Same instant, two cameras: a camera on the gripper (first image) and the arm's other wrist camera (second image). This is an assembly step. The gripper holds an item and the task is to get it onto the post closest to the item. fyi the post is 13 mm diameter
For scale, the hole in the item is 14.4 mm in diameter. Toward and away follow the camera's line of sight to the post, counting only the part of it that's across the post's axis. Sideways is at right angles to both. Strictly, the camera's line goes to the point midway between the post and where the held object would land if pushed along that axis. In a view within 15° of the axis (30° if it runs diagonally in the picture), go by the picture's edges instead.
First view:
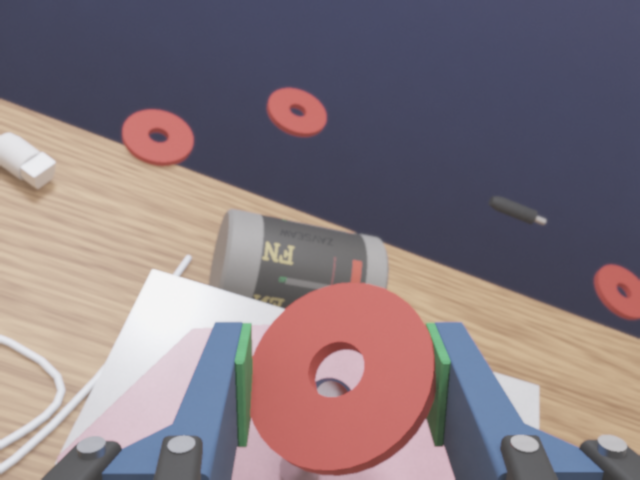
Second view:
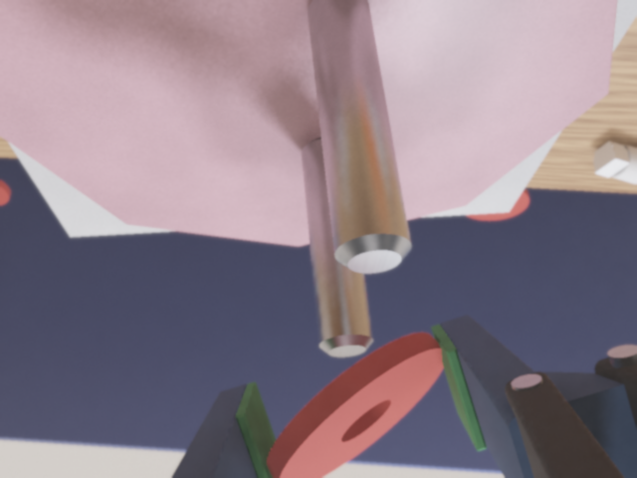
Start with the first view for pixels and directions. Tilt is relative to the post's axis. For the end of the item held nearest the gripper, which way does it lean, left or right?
left
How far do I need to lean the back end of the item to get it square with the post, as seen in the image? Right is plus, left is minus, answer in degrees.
28°
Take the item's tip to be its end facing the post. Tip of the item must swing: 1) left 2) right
1
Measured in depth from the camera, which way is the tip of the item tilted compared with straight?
Away from the camera
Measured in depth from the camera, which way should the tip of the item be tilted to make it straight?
Toward the camera
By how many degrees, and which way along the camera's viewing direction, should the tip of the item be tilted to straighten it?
16° toward the camera
